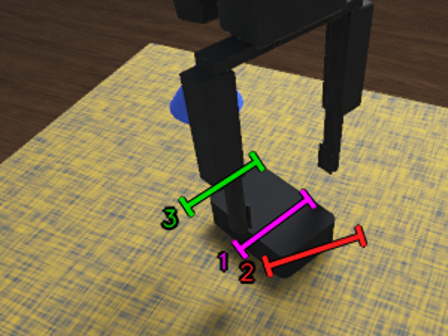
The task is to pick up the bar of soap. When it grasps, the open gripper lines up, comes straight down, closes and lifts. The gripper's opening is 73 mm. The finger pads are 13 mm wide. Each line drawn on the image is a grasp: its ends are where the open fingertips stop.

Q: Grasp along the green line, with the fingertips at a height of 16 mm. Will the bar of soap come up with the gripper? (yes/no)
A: no
